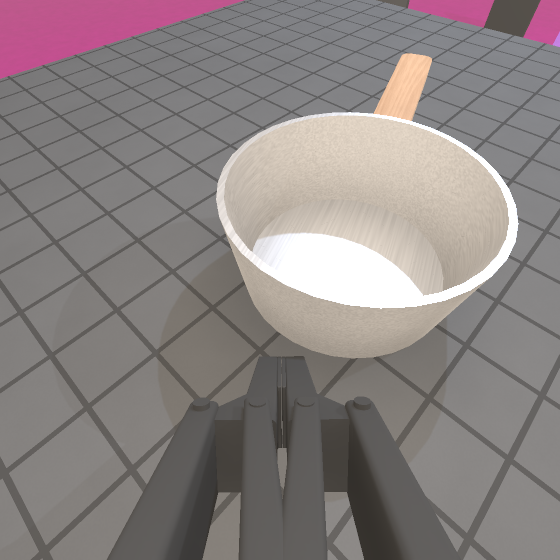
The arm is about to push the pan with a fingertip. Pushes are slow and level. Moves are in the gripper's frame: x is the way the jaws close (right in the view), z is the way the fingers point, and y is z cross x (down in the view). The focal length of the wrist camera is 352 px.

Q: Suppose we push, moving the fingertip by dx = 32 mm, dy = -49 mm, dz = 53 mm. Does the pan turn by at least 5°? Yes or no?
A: No

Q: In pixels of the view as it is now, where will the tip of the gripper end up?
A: (344, 244)

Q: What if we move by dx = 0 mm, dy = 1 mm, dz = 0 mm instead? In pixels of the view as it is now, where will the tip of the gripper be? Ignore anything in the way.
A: (281, 384)

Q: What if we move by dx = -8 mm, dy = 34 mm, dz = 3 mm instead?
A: (261, 458)

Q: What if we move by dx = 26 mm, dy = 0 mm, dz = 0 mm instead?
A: (350, 382)
